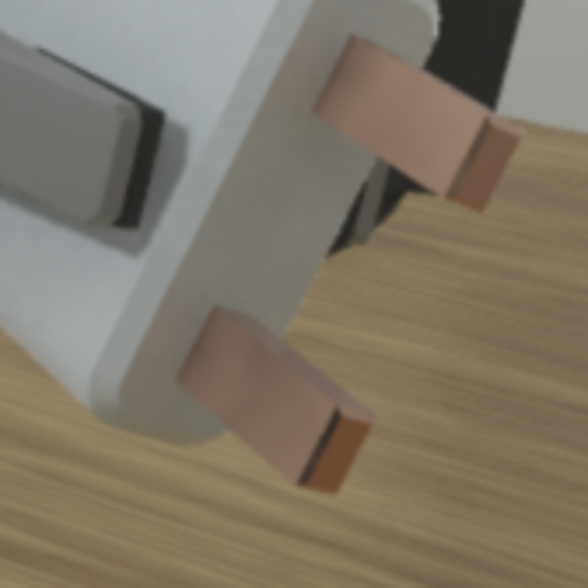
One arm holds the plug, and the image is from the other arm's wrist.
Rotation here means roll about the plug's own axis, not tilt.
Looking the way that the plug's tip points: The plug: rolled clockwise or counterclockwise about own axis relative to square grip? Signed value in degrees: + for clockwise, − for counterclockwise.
-12
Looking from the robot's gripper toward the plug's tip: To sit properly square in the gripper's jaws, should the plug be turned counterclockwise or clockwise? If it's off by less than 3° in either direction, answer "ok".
clockwise
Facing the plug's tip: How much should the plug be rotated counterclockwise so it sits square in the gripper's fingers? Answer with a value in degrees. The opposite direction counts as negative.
12
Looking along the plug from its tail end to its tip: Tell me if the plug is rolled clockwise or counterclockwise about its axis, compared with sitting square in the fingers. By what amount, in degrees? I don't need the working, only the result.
counterclockwise, 12°
